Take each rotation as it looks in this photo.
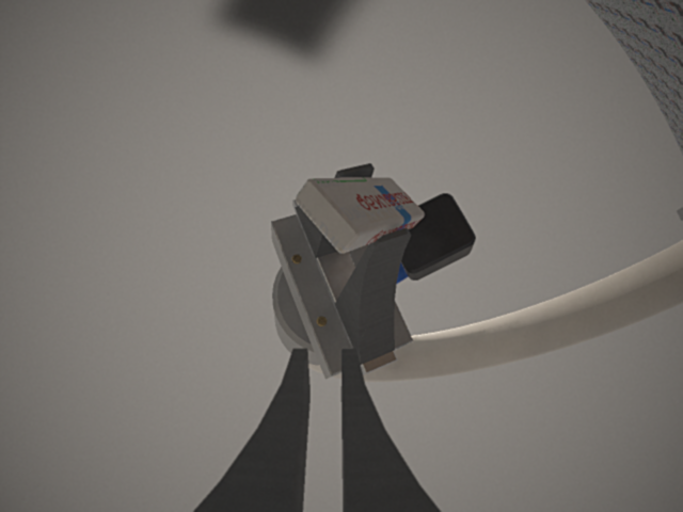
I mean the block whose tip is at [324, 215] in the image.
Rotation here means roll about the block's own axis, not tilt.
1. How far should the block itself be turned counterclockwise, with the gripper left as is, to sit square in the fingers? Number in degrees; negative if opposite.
-9.7
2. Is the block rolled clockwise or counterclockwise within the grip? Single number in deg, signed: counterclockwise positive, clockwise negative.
9.7
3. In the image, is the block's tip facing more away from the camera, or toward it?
toward
